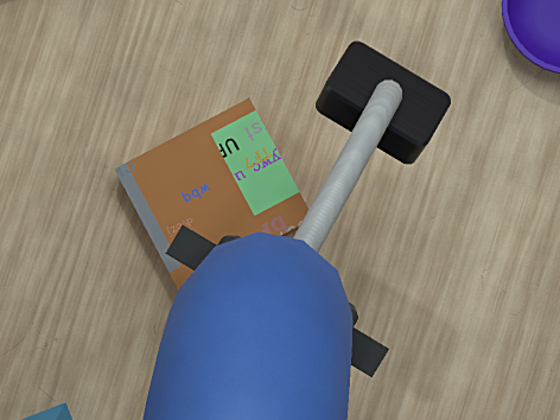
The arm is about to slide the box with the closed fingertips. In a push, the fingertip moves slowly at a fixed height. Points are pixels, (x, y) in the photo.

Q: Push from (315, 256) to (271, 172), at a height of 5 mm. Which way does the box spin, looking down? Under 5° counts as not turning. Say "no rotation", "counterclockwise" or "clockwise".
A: counterclockwise
